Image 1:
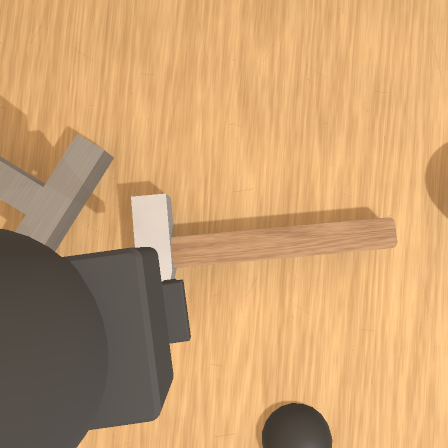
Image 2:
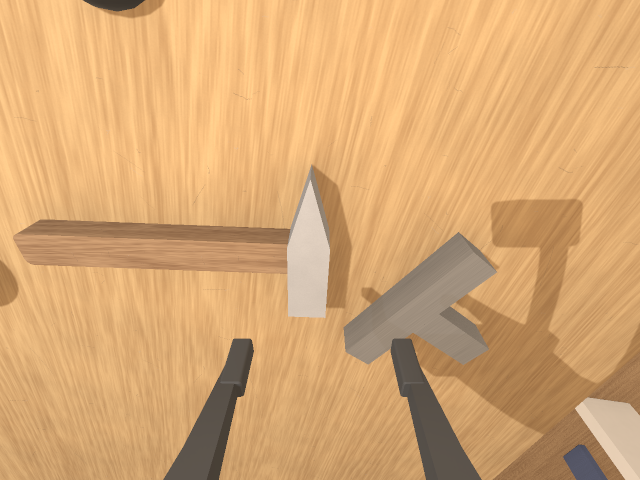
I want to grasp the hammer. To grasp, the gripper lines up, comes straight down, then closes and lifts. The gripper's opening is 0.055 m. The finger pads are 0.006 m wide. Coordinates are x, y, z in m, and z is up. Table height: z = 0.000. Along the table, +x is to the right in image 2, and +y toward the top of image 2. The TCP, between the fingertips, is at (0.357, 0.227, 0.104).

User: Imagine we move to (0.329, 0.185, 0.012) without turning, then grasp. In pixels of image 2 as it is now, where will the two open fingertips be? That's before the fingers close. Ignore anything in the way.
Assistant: (245, 279) and (321, 279)

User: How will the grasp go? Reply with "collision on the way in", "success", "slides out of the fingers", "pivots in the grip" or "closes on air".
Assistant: collision on the way in

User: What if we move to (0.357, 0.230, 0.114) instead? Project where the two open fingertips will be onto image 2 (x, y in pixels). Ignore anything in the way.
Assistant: (246, 361) and (397, 361)

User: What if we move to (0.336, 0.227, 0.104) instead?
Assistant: (199, 344) and (337, 344)
